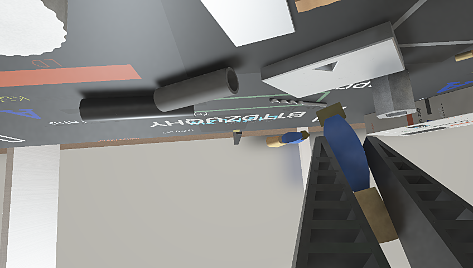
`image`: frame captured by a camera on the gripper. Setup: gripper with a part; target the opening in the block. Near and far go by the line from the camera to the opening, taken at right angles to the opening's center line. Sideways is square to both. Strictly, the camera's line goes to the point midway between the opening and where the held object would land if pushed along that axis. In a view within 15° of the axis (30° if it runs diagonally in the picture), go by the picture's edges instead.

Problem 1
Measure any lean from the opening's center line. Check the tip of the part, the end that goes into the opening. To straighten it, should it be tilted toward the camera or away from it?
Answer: Toward the camera
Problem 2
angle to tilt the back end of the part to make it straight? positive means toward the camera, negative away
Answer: -4.5°
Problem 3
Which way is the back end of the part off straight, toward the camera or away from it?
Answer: Toward the camera, by 4.5°.
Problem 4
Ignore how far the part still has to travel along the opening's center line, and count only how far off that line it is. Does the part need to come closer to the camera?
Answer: No.
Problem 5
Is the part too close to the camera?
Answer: Yes.
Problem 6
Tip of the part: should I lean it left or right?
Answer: Right.
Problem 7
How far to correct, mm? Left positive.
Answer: -3 mm
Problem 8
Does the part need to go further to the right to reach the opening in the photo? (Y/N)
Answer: Y
